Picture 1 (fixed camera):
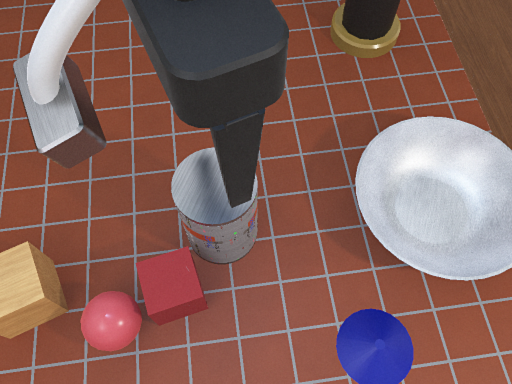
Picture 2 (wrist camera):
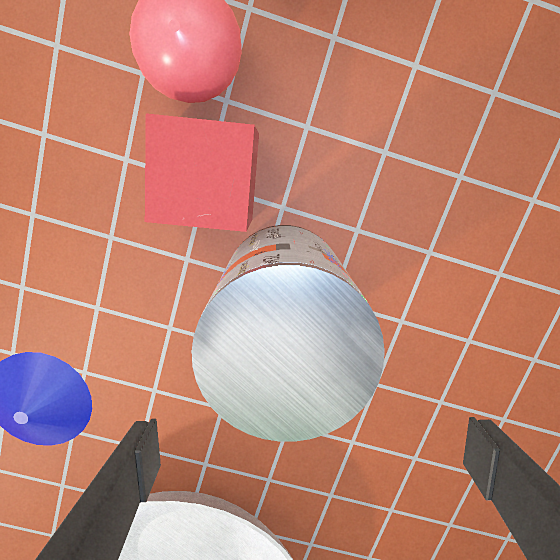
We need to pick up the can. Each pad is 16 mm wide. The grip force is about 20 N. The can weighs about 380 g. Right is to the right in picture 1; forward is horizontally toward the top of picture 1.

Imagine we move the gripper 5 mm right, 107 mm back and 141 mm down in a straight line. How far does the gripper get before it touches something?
About 51 mm
